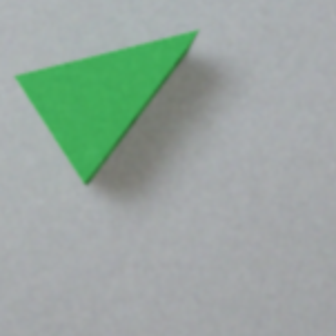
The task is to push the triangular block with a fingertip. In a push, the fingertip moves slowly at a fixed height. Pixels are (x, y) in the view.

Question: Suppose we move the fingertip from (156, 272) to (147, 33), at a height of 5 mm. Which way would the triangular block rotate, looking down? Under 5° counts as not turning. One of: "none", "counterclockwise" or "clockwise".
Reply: counterclockwise

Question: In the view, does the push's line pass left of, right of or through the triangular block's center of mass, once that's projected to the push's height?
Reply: Right of it

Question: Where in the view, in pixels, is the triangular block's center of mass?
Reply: (100, 103)

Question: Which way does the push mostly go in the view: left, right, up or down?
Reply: up
